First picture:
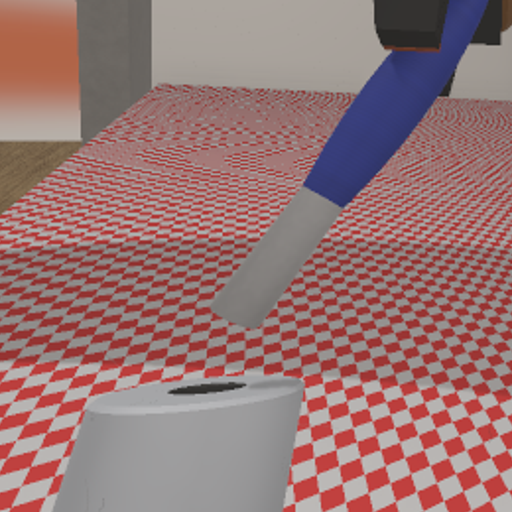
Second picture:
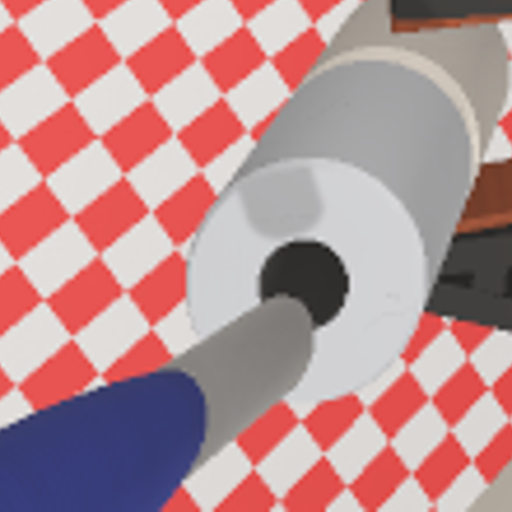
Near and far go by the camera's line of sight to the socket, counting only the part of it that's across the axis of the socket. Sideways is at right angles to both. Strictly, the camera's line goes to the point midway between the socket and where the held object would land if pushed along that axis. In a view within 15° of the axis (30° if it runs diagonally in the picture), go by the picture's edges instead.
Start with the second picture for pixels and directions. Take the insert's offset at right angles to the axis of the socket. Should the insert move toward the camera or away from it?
away

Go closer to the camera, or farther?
Farther.

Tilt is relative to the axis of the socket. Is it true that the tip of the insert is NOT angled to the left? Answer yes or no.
yes

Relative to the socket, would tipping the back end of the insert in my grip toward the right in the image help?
Yes

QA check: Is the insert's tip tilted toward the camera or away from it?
The tip is tilted 23° away from the camera.
